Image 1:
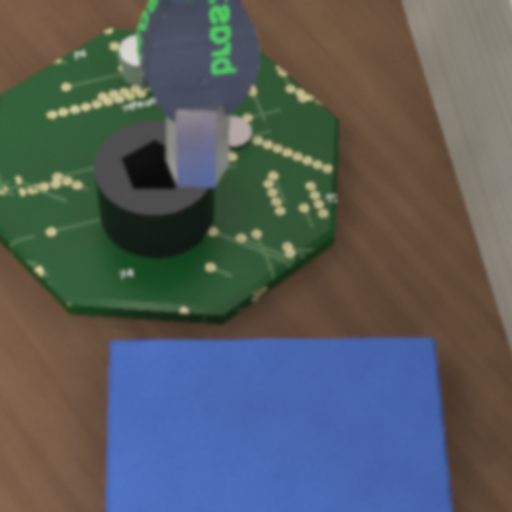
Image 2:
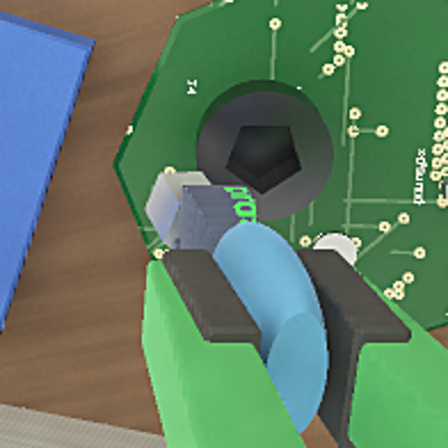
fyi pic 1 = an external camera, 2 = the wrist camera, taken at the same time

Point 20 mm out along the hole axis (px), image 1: (149, 85)
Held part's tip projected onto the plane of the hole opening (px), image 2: (179, 179)
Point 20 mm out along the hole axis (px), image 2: (271, 186)
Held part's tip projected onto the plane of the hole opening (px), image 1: (198, 218)

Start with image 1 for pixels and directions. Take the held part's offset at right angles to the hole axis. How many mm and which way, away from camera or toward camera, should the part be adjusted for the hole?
11.1 mm away from the camera.

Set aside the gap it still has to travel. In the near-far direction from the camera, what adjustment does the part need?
Move it farther from the camera.
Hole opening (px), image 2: (263, 157)
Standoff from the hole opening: 12.1 mm

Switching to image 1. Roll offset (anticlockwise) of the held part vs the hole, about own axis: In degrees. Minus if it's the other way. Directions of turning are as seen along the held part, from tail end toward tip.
-2
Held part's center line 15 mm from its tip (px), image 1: (197, 91)
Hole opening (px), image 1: (154, 166)
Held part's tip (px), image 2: (177, 198)
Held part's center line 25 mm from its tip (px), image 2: (219, 260)
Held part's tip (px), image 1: (197, 171)

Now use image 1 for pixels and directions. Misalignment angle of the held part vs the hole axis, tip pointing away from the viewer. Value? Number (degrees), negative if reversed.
-14

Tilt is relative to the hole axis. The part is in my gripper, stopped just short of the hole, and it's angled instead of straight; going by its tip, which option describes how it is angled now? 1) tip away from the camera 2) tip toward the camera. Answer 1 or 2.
2
